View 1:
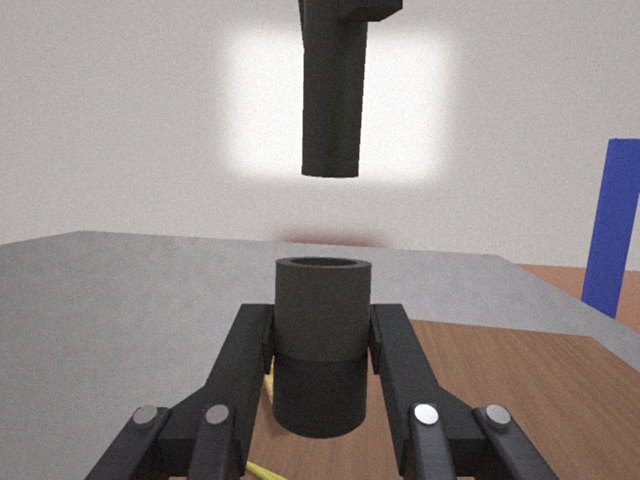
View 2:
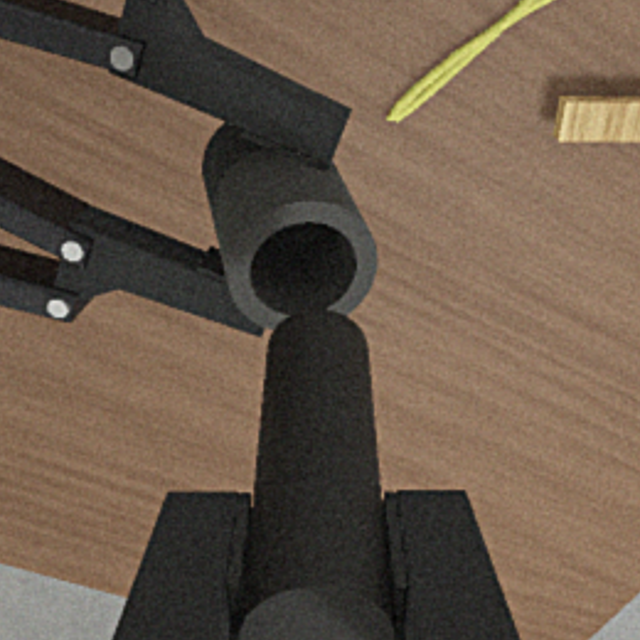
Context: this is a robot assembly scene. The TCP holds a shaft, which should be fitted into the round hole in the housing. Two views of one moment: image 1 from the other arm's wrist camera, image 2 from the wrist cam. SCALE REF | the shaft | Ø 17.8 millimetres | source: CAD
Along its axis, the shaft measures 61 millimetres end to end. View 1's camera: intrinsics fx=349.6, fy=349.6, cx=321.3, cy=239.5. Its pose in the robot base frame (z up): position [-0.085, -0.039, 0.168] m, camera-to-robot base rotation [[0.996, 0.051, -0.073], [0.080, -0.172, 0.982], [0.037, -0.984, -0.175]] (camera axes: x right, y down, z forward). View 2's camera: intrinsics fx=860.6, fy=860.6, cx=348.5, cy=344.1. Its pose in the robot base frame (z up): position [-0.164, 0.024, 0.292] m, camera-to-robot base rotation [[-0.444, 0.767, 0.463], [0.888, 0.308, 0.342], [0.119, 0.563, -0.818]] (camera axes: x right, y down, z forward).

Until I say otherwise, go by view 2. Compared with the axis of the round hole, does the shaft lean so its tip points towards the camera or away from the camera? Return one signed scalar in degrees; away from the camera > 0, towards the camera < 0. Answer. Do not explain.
+7.6

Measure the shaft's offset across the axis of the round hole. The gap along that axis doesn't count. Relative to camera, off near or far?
Near

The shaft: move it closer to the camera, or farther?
Farther
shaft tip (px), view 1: (329, 175)
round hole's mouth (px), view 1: (323, 261)
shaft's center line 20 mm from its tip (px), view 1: (332, 106)
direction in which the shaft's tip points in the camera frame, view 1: [-0.03, 0.96, 0.27]
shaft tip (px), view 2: (317, 352)
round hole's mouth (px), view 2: (303, 270)
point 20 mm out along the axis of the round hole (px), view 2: (325, 327)
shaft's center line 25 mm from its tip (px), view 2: (317, 443)
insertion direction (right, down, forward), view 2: [-0.23, -0.58, 0.78]
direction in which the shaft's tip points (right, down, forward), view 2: [-0.03, -0.53, 0.84]
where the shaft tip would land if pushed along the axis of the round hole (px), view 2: (289, 272)
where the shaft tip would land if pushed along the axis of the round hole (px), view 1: (327, 262)

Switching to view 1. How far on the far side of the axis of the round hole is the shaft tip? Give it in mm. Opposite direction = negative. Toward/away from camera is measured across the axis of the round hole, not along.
-2.7
